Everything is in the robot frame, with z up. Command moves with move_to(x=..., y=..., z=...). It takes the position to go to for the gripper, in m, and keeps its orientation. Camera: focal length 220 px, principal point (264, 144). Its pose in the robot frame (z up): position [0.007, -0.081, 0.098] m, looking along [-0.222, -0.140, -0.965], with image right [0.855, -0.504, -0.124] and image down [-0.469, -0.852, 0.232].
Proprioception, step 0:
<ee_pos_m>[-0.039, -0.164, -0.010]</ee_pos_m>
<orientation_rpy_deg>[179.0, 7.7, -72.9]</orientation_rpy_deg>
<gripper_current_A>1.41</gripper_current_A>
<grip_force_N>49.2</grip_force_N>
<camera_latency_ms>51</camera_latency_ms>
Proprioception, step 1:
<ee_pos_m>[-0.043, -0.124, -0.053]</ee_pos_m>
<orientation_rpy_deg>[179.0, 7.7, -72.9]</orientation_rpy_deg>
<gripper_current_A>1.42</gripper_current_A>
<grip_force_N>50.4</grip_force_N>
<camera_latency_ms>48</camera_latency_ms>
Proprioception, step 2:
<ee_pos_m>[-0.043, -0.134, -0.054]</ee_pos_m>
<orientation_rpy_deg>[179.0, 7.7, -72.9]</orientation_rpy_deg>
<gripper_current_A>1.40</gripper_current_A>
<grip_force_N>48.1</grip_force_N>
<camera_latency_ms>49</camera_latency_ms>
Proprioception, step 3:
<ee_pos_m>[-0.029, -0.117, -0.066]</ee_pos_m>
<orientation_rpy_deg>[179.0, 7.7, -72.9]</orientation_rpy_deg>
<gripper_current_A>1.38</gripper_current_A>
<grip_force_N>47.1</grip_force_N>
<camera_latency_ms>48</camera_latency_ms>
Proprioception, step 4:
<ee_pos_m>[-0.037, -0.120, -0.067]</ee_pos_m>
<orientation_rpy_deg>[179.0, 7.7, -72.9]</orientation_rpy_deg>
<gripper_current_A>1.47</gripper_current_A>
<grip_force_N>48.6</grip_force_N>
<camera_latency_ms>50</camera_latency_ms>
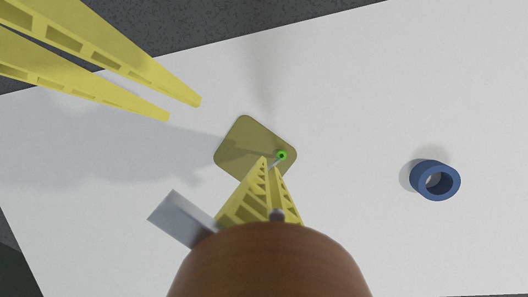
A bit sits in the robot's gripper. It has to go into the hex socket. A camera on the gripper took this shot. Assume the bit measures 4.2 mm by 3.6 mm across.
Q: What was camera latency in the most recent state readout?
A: 50 ms

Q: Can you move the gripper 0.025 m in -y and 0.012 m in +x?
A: move_to(x=-0.025, y=-0.145, z=-0.067)

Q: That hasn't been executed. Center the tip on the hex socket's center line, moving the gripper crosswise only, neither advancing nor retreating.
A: move_to(x=-0.034, y=-0.118, z=-0.067)

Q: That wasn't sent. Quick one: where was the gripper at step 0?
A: [-0.039, -0.164, -0.010]
